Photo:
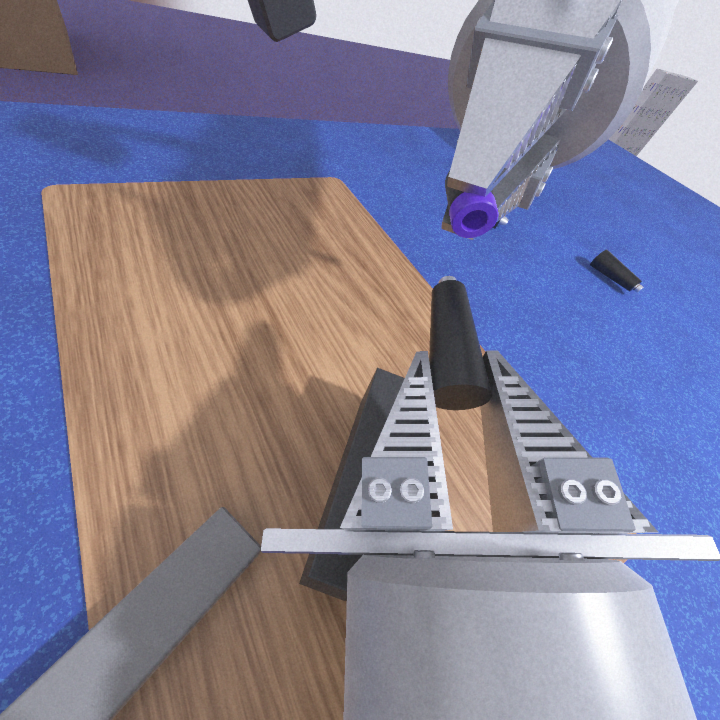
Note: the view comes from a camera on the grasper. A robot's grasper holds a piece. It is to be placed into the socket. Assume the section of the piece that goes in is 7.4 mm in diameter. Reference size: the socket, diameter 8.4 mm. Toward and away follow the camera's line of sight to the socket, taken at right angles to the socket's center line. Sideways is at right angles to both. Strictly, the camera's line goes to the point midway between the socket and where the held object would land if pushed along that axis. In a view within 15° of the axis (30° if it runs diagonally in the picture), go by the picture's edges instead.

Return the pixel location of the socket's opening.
(474, 221)
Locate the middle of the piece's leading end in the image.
(447, 281)
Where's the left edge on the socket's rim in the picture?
(461, 224)
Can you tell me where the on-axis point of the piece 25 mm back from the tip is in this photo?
(452, 330)
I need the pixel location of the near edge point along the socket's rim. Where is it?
(473, 211)
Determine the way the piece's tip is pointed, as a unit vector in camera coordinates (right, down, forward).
[0.06, -0.86, 0.51]
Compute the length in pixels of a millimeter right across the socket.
3.2
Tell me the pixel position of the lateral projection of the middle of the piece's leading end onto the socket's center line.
(475, 223)
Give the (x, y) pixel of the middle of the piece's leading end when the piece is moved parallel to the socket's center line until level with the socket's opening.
(447, 280)
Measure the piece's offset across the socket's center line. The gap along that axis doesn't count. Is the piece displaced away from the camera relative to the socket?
Yes
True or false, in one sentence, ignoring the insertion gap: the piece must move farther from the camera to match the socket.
False, it must not move farther from the camera.
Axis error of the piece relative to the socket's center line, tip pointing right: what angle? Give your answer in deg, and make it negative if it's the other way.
1
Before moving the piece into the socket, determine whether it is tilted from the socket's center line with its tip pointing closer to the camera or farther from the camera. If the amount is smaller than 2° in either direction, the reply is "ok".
farther
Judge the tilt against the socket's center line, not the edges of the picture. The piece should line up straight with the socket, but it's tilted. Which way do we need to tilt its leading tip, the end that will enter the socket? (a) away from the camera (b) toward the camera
b
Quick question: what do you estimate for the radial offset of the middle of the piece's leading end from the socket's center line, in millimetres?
29.8
